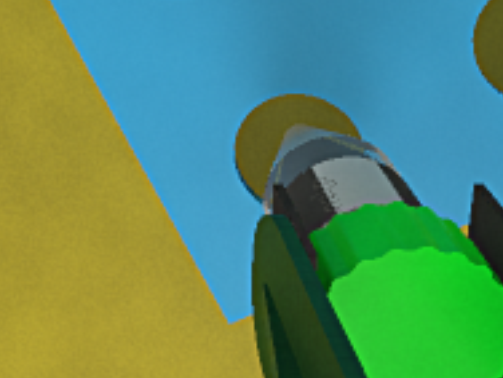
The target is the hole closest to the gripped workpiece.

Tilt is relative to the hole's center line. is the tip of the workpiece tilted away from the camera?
no

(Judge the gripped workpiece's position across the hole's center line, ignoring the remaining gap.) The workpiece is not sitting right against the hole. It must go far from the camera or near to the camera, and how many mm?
Far from the camera, by 3.4 mm.

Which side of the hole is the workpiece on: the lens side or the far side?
the lens side

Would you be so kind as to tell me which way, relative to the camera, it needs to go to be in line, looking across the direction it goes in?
Away from the camera

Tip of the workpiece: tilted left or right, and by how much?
Left by 14.4°

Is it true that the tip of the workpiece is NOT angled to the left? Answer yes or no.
no
